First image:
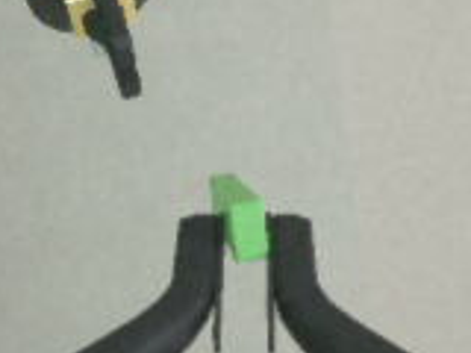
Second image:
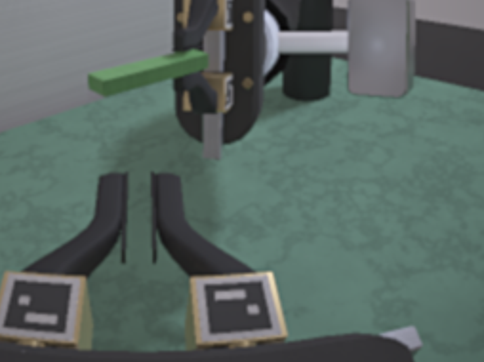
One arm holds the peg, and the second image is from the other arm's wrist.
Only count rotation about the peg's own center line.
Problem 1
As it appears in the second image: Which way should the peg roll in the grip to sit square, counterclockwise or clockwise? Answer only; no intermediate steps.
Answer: Counterclockwise
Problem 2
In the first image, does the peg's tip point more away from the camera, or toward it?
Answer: Away
